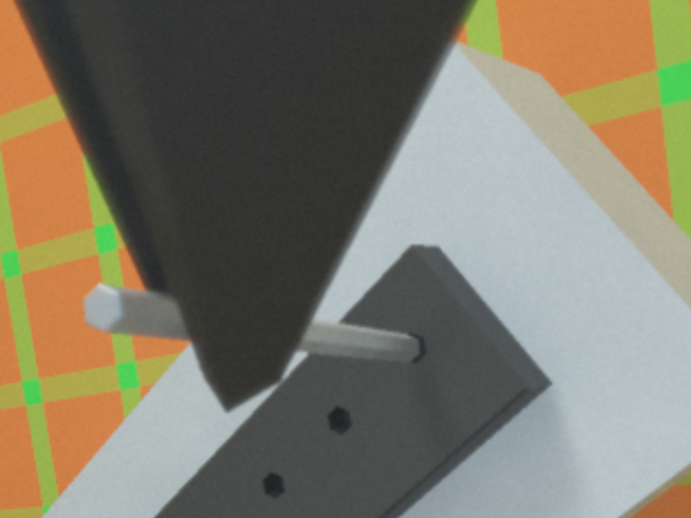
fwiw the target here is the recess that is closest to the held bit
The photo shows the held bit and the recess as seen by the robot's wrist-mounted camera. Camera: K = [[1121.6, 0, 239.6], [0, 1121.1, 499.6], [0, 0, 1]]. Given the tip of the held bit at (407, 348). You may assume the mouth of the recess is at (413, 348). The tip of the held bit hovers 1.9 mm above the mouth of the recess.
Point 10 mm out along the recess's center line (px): (380, 352)
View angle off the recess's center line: 26 degrees
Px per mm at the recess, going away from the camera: 6.3
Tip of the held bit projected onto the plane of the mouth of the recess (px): (413, 347)
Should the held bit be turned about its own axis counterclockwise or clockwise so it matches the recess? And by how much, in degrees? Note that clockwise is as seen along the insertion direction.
Counterclockwise, 3 degrees
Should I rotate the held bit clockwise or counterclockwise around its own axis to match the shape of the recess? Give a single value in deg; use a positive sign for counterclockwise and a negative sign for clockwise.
3
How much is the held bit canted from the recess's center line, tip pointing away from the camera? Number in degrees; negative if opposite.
8
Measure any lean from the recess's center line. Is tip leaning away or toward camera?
away
